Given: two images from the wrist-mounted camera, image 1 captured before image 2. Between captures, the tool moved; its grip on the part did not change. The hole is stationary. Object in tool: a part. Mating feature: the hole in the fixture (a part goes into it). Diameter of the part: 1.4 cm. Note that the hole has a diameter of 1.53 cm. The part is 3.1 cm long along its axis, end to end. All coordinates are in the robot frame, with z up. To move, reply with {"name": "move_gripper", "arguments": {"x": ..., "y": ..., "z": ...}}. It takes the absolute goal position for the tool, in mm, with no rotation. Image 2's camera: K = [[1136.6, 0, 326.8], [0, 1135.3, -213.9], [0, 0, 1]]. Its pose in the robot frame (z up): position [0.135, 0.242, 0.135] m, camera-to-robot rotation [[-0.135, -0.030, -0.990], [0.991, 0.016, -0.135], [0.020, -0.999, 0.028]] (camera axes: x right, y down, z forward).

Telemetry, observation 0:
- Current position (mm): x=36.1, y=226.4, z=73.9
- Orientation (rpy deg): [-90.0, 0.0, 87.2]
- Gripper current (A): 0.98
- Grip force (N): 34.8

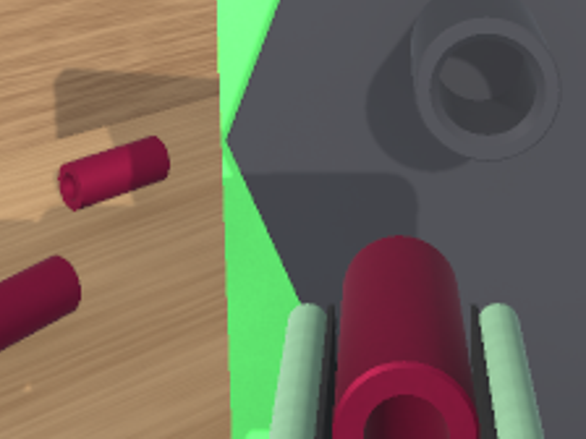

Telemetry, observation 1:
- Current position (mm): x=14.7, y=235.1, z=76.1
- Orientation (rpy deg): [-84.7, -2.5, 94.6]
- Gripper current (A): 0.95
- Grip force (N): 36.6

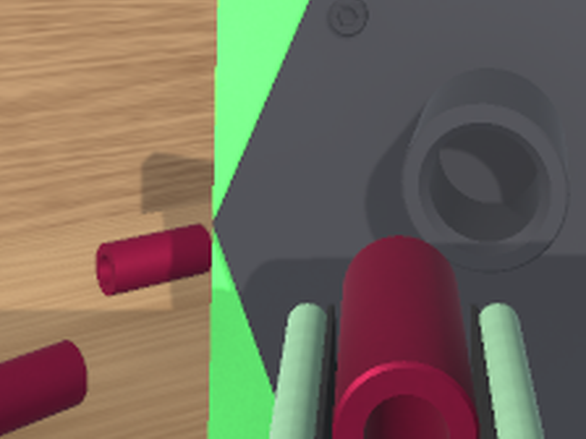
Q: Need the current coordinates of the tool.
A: x=14.7, y=235.1, z=76.1
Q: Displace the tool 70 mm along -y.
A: {"name": "move_gripper", "arguments": {"x": 14.7, "y": 165.1, "z": 76.1}}
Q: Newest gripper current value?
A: 0.95 A
